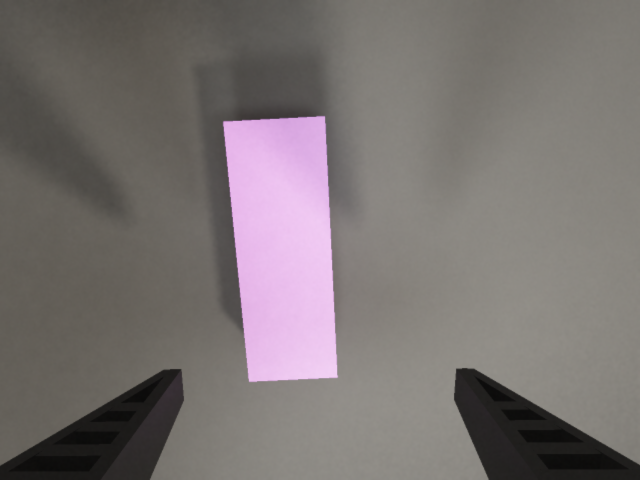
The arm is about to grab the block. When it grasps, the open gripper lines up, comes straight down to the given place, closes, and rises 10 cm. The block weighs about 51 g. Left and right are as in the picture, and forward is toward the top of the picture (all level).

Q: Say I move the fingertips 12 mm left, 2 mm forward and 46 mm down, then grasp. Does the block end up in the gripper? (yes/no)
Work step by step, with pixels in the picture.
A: Open fingertips: [185, 311] and [384, 311]
Their height above the table: 4 mm
Way in: clear.
The fingers overlap it by 18 mm from their tips.
Width at the pads: 29 mm
Once gripped, the pads press on it head-on.
Weight: about 51 g
Center of mass: [286, 249], 25 mm horizontally from the middle of where it's gripped
The pads can hold that.
Answer: yes

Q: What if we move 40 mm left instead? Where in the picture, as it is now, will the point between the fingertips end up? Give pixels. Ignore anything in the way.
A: [169, 383]

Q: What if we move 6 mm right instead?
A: [341, 384]
